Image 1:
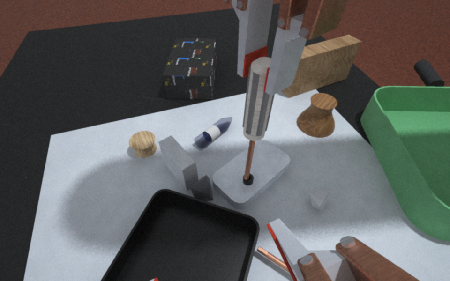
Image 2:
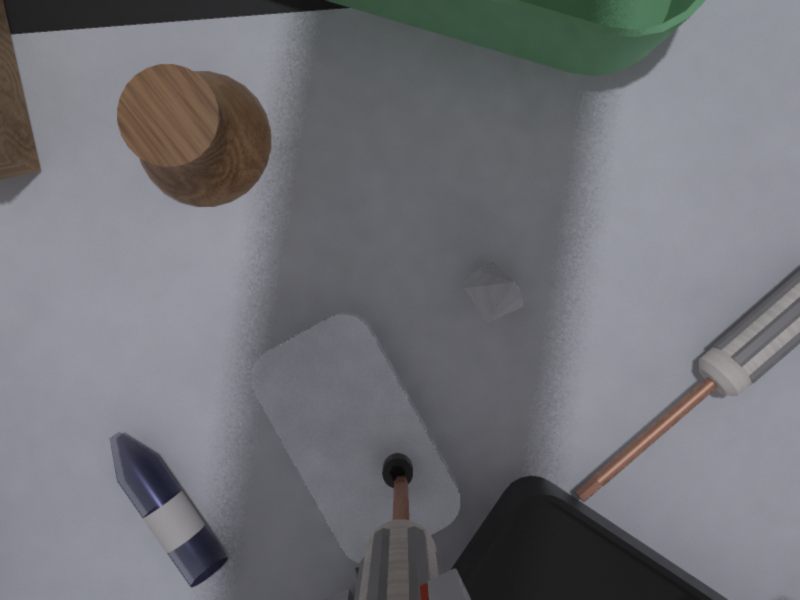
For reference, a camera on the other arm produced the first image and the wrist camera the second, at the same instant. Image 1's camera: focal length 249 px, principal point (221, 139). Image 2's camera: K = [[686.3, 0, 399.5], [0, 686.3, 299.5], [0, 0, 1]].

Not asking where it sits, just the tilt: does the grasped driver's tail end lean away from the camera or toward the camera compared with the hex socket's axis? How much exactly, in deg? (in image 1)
away, 1 degree
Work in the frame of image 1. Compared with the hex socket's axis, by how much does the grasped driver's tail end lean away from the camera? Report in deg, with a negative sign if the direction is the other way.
1
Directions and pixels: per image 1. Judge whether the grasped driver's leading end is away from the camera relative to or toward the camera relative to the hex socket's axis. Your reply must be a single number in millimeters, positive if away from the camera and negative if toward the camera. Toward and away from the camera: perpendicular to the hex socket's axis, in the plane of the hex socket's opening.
-2.4
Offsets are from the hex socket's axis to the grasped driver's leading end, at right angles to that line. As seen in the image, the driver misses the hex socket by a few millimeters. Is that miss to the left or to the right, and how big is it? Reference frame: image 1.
To the left, 2.2 mm
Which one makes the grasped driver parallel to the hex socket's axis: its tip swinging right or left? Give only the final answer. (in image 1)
right
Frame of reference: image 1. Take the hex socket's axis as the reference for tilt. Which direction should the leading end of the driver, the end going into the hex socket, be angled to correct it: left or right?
right
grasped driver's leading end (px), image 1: (246, 178)
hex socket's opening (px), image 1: (248, 177)
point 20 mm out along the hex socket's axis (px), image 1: (249, 167)
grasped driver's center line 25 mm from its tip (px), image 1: (248, 165)
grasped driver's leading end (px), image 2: (401, 482)
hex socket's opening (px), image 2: (397, 473)
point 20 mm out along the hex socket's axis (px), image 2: (397, 489)
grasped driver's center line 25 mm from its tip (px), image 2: (401, 501)
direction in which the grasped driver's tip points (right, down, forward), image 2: [0.00, -0.01, 1.00]
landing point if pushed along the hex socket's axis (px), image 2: (401, 481)
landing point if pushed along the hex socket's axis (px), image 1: (246, 179)
